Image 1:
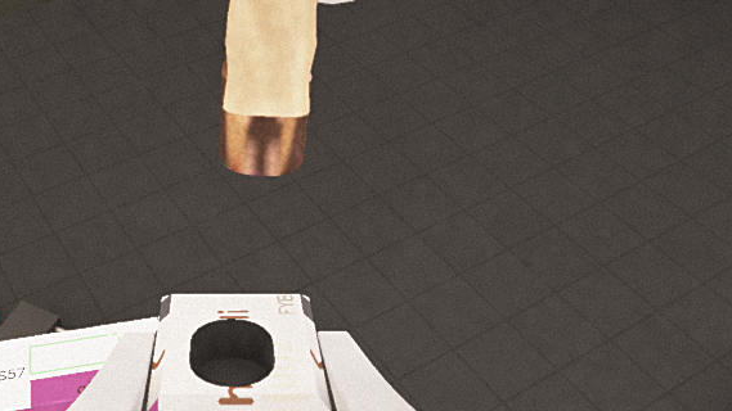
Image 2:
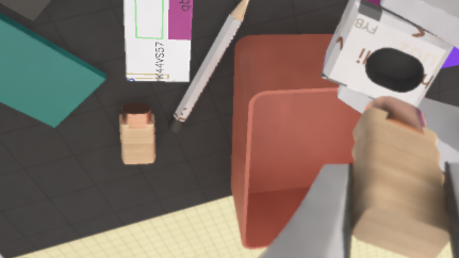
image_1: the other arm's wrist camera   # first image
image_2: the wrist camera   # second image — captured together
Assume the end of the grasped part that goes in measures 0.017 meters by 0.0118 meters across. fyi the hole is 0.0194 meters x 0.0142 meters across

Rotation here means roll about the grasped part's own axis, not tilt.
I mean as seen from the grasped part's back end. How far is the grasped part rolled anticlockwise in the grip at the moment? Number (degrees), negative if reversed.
-27
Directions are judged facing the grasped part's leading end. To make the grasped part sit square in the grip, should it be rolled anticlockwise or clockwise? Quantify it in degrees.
clockwise, 27°
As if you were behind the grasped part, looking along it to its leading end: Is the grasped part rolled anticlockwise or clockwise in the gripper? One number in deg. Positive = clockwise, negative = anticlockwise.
27
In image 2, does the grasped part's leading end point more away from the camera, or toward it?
away
